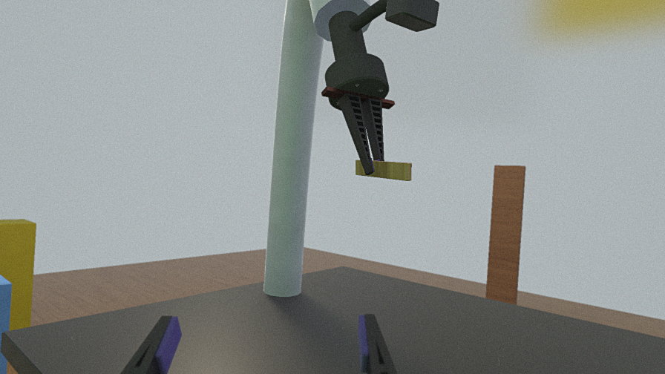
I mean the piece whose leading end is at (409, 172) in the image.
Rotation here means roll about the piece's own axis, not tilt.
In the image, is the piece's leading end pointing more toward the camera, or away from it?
Toward
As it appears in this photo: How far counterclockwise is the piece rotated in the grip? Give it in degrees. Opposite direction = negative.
7
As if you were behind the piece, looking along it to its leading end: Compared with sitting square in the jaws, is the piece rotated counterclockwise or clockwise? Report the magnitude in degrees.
Clockwise, 7 deg
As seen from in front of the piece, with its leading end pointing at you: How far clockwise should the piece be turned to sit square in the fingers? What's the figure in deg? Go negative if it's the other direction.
7
